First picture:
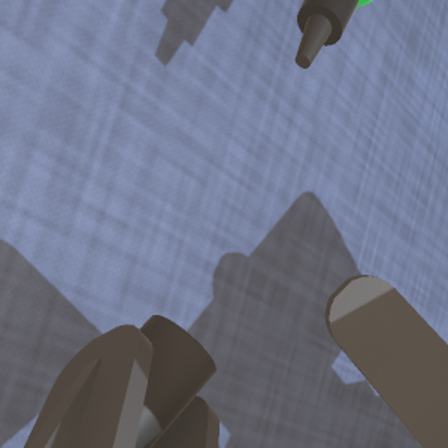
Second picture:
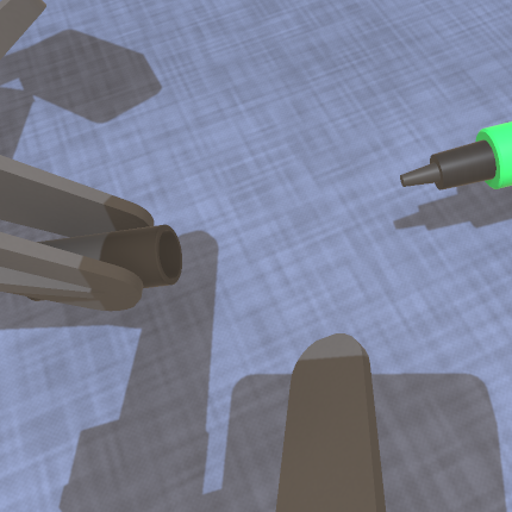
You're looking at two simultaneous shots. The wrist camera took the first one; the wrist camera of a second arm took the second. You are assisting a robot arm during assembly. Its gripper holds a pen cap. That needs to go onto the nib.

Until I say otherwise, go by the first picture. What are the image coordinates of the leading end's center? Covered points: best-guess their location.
[184, 343]
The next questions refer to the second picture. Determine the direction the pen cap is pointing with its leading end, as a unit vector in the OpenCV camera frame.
[0.98, -0.13, -0.15]
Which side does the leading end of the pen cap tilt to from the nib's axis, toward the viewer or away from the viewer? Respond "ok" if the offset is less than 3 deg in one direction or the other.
Toward
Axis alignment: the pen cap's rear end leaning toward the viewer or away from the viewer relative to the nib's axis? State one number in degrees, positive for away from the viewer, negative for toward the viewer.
16
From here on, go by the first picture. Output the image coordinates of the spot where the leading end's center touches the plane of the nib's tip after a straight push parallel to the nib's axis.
[306, 77]
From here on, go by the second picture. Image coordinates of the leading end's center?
[170, 254]
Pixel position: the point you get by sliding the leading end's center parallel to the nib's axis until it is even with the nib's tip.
[406, 194]
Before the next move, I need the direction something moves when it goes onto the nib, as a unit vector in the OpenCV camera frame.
[0.96, -0.25, 0.12]
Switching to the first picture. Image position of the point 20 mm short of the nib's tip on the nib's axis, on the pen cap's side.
[264, 145]
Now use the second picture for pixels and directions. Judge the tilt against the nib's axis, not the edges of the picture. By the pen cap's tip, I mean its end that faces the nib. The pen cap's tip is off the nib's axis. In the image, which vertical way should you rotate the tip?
Up
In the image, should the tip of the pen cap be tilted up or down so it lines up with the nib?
up
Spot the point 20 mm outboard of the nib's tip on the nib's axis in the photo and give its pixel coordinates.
[325, 200]
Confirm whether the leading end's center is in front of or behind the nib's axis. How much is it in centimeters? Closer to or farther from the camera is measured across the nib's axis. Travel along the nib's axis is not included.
In front, 0.05 cm
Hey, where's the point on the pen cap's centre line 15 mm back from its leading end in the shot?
[112, 261]
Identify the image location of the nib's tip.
[402, 180]
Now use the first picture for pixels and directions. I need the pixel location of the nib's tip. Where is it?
[302, 61]
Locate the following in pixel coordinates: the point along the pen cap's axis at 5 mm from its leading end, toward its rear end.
[165, 365]
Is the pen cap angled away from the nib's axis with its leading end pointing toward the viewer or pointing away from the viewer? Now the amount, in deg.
0 deg
